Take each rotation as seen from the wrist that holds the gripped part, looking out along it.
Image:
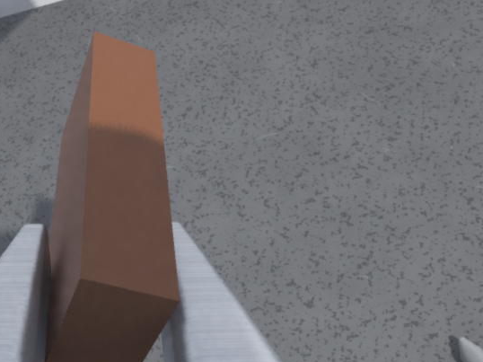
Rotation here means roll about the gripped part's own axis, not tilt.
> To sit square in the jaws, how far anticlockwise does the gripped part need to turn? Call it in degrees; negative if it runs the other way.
18
